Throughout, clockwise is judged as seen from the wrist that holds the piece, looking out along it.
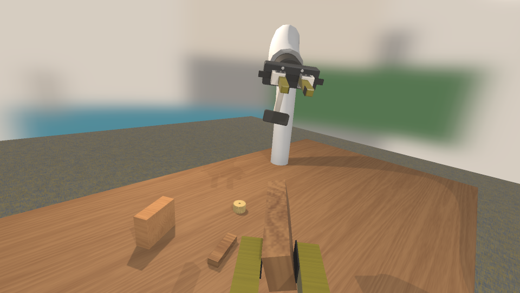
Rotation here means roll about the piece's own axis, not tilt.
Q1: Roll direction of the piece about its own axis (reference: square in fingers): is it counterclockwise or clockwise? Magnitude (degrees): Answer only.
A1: Counterclockwise, 14°
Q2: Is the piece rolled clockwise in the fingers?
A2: No
